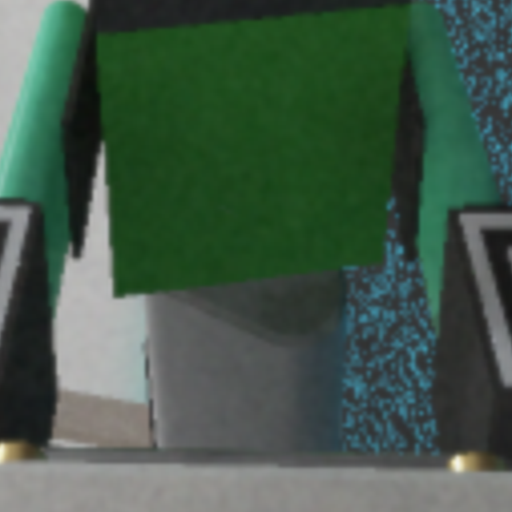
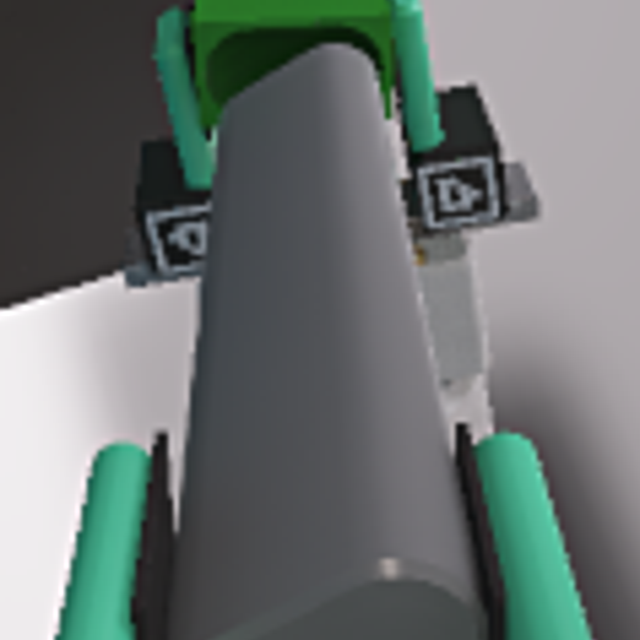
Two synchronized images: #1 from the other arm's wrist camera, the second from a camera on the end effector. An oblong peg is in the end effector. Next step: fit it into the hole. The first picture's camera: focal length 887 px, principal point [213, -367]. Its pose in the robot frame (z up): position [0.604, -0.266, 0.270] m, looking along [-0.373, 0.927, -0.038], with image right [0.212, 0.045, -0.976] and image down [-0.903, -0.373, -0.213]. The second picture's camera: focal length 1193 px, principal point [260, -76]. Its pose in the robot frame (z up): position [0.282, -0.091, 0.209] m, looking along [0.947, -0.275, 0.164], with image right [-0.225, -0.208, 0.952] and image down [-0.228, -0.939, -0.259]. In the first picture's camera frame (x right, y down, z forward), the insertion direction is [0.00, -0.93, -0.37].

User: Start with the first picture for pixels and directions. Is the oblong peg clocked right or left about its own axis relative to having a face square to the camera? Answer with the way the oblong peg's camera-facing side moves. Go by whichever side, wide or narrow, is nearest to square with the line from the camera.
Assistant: left

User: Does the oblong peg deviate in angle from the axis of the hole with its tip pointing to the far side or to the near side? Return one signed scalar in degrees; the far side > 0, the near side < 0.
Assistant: 0

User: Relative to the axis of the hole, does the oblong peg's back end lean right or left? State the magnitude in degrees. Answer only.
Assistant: 2° right

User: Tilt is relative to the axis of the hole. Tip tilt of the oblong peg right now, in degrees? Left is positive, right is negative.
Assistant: +2°

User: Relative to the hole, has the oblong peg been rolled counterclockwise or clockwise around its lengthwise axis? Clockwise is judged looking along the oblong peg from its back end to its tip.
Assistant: counterclockwise

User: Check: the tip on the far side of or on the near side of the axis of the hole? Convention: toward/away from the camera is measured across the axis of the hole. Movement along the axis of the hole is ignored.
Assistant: near side

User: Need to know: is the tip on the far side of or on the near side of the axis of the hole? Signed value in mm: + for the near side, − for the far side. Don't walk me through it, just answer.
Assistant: +3.2

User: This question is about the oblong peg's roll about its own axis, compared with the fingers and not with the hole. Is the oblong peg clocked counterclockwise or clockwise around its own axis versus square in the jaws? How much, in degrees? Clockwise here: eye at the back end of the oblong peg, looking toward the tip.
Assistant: 31° counterclockwise
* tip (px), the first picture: [240, 259]
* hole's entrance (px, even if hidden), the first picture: [238, 204]
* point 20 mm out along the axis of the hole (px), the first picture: [237, 294]
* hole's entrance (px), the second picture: [294, 72]
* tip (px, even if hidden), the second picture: [297, 104]
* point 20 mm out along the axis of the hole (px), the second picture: [299, 119]
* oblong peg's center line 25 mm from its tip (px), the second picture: [300, 170]
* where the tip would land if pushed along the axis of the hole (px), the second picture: [295, 88]
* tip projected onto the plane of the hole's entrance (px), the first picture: [240, 227]
